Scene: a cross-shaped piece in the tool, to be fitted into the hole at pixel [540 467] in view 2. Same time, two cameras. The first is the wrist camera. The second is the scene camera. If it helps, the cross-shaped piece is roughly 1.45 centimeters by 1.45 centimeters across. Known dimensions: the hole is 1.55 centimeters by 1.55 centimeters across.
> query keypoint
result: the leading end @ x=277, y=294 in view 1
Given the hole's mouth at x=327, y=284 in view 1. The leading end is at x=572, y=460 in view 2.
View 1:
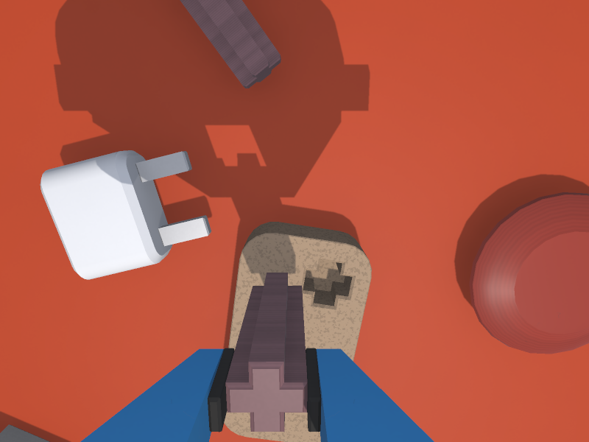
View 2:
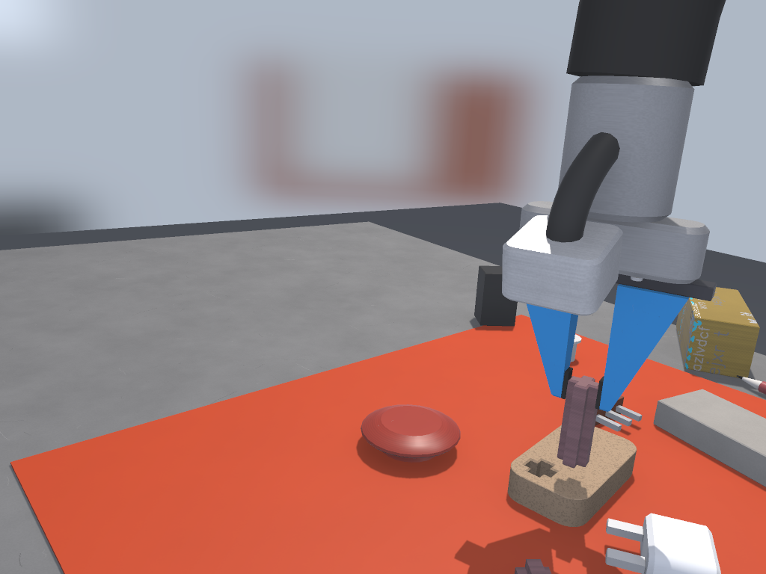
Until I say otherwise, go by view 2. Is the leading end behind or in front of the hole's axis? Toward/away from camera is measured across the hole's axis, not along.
in front

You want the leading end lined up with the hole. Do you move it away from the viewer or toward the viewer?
away

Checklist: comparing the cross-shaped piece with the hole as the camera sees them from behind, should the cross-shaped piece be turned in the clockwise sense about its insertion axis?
Yes

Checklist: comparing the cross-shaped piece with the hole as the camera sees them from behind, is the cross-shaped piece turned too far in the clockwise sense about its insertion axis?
No

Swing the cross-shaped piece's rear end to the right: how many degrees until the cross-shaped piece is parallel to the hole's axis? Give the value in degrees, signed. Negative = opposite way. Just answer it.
0
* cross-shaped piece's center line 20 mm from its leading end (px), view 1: x=273, y=329
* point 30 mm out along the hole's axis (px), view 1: x=338, y=333
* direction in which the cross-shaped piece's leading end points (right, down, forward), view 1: [0.00, -0.22, 0.97]
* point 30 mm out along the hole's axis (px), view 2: x=547, y=416
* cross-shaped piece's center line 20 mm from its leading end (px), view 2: x=578, y=425
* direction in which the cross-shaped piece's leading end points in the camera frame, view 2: [-0.05, 0.95, 0.29]
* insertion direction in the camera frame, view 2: [-0.05, 0.95, 0.29]
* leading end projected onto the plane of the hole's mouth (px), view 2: x=569, y=479
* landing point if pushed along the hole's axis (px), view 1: x=279, y=279
